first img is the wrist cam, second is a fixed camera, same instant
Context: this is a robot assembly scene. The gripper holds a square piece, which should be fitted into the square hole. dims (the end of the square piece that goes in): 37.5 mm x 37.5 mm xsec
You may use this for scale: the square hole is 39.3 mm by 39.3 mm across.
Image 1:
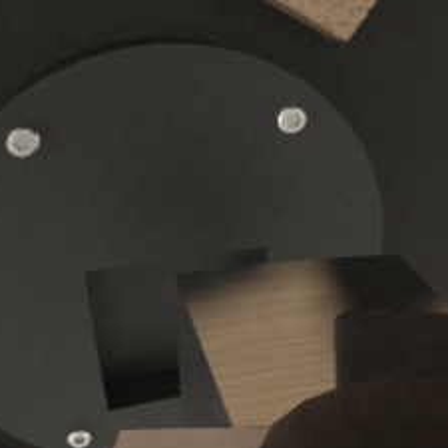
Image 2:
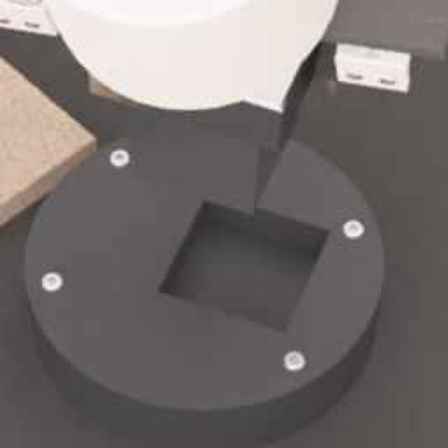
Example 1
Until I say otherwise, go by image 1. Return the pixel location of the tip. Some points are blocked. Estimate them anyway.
(282, 349)

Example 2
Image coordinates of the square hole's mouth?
(180, 332)

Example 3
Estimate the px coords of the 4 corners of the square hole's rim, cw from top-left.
(85, 271), (267, 247), (256, 382), (108, 411)

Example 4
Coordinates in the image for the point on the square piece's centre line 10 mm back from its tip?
(302, 386)

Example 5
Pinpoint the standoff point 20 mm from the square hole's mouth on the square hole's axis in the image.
(200, 386)

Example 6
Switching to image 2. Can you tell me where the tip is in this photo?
(213, 148)

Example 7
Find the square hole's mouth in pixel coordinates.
(245, 260)

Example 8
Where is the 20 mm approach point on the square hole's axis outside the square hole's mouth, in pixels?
(245, 218)

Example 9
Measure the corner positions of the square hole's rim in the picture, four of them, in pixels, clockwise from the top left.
(207, 192), (331, 230), (284, 332), (157, 291)

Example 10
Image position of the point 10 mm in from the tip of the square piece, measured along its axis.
(215, 125)

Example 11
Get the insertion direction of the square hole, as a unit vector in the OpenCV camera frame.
[0.03, 0.57, 0.82]

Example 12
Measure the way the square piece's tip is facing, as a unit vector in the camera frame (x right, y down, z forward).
[-0.01, 0.56, 0.83]

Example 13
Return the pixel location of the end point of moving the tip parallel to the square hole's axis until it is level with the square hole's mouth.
(214, 214)

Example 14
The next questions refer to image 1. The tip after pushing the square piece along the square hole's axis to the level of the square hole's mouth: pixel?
(235, 270)

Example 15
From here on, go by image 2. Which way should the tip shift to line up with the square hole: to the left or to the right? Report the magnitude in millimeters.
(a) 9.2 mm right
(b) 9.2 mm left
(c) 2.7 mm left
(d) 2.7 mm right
a

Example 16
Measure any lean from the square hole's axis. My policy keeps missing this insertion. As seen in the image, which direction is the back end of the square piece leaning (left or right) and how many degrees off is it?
Right, 2.3 degrees

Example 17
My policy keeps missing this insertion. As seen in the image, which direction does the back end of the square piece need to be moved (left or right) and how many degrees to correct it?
Left, 2.3 degrees

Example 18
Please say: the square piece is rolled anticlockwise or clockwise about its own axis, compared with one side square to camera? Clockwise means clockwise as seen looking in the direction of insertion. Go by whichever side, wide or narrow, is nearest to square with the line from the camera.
Clockwise

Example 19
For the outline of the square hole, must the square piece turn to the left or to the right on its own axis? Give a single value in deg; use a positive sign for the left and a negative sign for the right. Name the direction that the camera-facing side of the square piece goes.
0.6

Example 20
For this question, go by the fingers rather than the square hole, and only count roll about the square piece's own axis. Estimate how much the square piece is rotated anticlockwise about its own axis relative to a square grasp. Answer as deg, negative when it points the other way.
-7.3

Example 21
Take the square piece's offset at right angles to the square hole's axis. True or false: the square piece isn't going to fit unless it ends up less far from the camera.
True
